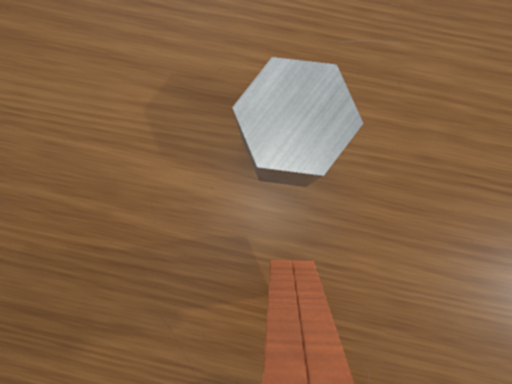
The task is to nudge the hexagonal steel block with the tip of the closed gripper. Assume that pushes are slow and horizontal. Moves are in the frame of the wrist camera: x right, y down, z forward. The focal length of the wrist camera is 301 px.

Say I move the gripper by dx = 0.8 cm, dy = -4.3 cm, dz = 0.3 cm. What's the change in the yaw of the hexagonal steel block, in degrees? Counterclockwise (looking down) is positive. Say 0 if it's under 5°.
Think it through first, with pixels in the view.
The push goes from (290, 287) to (311, 163).
In the view, it goes mostly up.
The center of mass is at (291, 132).
The push's line passes right of the center of mass.
Pushing up, right of the center of mass, turns it counterclockwise.
Answer: 12

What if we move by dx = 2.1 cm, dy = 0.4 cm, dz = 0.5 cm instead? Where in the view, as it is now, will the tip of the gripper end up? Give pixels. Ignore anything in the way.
(345, 294)
